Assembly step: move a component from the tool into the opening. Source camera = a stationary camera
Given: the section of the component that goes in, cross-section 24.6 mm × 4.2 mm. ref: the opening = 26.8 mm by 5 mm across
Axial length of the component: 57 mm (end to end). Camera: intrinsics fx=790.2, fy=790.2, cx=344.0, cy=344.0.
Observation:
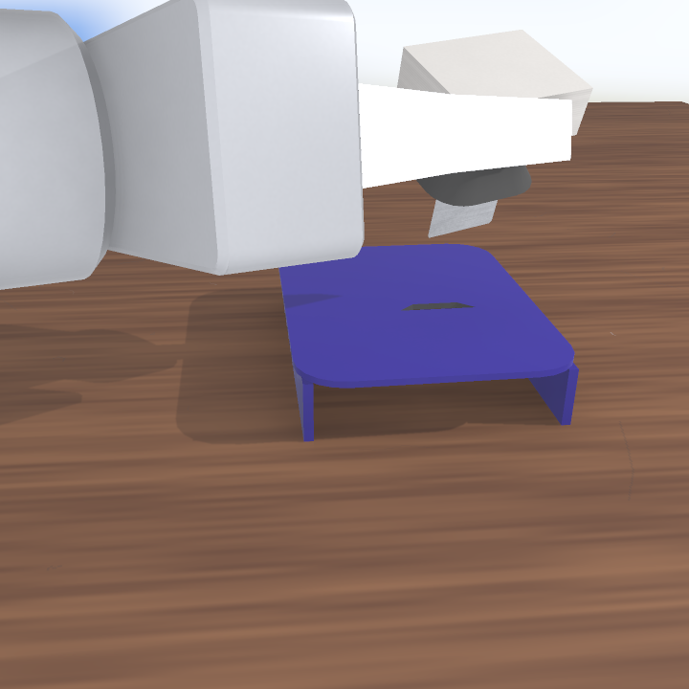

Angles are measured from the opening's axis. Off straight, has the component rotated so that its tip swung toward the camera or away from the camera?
Away from the camera
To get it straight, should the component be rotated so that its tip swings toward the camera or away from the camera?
Toward the camera
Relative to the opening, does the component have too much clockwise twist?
No.
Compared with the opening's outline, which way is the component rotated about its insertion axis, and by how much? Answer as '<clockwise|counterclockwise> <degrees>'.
counterclockwise 19
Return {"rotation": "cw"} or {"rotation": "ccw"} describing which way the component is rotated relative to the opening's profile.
{"rotation": "ccw"}
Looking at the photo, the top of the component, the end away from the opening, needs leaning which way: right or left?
left
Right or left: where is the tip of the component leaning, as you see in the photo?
left
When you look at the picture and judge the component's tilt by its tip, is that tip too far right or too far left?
The tip is too far left.
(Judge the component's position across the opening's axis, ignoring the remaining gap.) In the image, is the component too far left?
No
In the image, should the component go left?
Yes
